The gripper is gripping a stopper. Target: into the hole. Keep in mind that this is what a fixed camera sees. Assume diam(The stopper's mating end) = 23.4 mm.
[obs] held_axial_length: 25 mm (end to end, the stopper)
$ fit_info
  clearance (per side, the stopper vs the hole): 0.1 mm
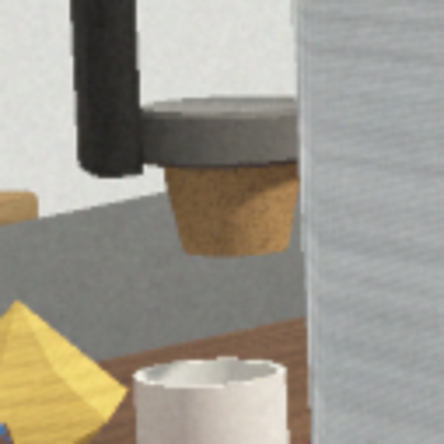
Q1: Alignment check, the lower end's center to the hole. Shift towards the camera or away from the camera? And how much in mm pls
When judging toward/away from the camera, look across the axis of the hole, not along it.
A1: Hard to tell from this view: probably between 16.0 mm towards and 1.0 mm towards. I'd look again from closer, or from another side.
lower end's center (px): [235, 249]
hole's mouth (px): [209, 372]
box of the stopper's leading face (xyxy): [183, 241, 287, 256]
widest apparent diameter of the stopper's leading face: 104 px
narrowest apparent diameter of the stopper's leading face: 15 px
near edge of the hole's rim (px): [209, 384]
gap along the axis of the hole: 20.9 mm
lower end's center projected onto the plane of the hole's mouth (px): [240, 367]
